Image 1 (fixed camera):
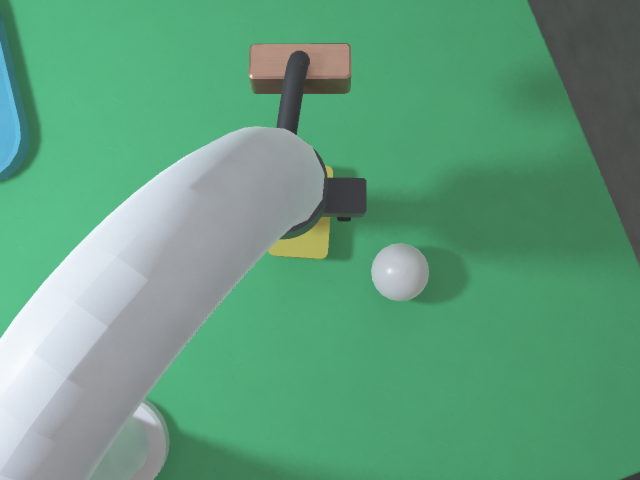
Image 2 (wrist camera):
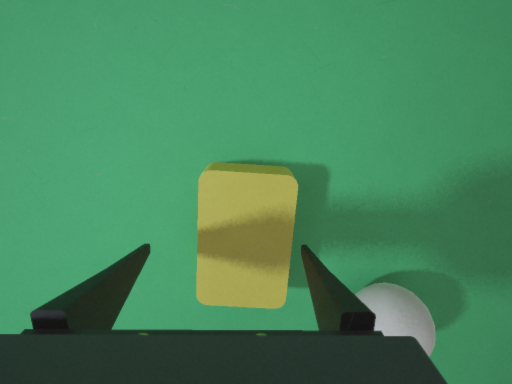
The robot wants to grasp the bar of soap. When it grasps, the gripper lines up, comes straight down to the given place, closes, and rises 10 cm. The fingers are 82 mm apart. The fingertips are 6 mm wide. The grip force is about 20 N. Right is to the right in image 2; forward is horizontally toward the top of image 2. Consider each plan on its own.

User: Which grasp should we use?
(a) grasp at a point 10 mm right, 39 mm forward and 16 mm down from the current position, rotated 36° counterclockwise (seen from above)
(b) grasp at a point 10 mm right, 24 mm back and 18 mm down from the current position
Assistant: (b)
